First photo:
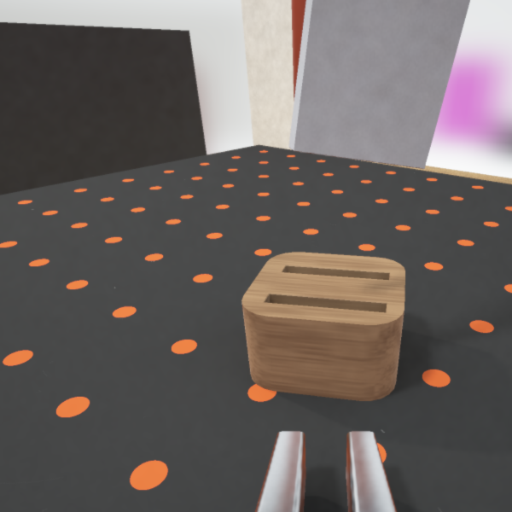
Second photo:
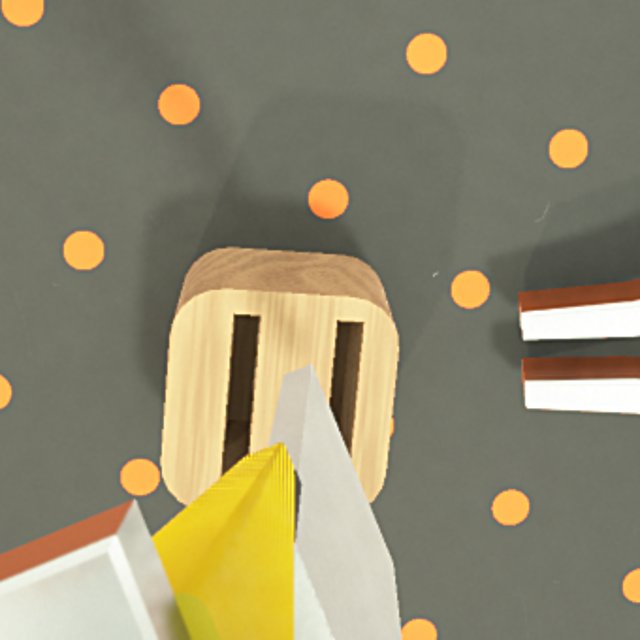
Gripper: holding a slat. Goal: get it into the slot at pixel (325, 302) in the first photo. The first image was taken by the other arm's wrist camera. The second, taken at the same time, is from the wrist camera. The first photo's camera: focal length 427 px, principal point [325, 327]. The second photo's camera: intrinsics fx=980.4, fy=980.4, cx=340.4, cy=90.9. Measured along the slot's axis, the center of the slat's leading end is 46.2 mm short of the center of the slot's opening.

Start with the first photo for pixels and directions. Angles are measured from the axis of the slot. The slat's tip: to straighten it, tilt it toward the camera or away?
Away, by 3°.
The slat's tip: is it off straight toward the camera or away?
Toward, by 3°.
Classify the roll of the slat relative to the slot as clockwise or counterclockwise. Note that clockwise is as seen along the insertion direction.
counterclockwise
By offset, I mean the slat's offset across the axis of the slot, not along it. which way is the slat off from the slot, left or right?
right
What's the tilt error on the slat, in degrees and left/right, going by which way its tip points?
10° left
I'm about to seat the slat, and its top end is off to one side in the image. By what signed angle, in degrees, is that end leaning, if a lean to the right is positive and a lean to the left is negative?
10°
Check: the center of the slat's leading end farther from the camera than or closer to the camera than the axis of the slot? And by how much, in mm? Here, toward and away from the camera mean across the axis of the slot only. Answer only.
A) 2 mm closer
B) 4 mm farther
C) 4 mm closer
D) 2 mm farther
B
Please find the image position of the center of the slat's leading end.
[359, 158]
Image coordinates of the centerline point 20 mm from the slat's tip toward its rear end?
[374, 80]
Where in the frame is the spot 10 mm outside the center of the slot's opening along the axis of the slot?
[325, 276]
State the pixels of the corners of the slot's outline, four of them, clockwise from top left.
[269, 293], [386, 302], [385, 312], [264, 302]
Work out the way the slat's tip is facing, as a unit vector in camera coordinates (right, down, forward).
[-0.17, 0.86, 0.49]
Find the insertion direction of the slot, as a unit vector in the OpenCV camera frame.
[0.00, 0.84, 0.54]
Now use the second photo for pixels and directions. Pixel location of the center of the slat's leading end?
[338, 468]
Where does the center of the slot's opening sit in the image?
[342, 404]
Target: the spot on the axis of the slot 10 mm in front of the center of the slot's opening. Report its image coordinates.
[345, 424]
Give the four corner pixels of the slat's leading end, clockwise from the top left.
[283, 374], [311, 363], [393, 563], [365, 575]
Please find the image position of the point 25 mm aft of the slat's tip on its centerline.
[337, 523]
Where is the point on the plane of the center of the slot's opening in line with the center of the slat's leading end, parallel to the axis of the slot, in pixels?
[326, 366]
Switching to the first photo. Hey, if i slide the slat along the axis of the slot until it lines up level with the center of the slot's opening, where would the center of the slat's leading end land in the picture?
[353, 298]
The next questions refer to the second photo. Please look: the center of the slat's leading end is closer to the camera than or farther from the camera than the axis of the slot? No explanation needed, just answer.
closer
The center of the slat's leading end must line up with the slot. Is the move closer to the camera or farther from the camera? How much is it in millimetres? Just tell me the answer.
10 mm farther
